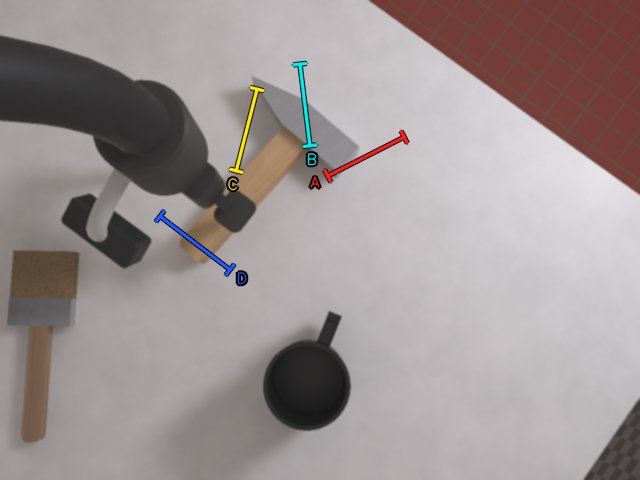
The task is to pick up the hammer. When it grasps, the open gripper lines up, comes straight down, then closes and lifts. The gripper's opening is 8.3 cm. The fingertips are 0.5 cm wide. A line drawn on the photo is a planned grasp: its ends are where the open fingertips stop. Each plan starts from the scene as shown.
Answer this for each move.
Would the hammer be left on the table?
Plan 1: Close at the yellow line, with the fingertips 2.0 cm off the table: Yes.
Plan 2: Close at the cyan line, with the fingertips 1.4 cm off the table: Yes.
